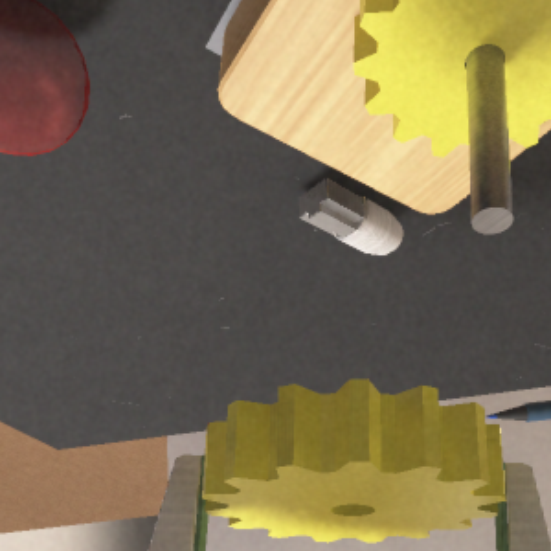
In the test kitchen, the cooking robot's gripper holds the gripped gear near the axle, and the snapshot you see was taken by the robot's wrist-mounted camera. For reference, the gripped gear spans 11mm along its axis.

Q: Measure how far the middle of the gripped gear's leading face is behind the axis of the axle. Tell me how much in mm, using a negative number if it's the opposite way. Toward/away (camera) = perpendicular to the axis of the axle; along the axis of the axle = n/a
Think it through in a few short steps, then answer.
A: Leading end at (352, 443), axle at (492, 221)
Gap along the axis ≈ 34.2 mm
Pushed straight on, it lands at (357, 257)
Its miss has a component of 29.4 px away from the viewer
Scale that way ≈ 3.81 px/mm
Offset = 29.4 / 3.81 = 7.7 mm
=> 7.7

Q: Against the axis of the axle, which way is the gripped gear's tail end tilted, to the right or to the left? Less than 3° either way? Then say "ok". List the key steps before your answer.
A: Leading end at (352, 443)
10 mm back along its center line: (352, 504)
If it were straight, that would be at (350, 504)
The difference has a component of 1.9 px to the right
At about 6.52 px/mm, that's 1.9 / 6.52 = 0.3 mm
Its tail end leans asin(0.3 / 10) = 2° that way, so its leading end points to the left
=> ok
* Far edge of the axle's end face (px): (490, 234)
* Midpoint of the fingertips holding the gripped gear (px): (352, 463)
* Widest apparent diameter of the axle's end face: 42 px
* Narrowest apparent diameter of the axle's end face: 26 px
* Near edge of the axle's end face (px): (494, 207)
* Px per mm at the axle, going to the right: 6.5
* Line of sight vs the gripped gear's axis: 69°
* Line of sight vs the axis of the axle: 52°
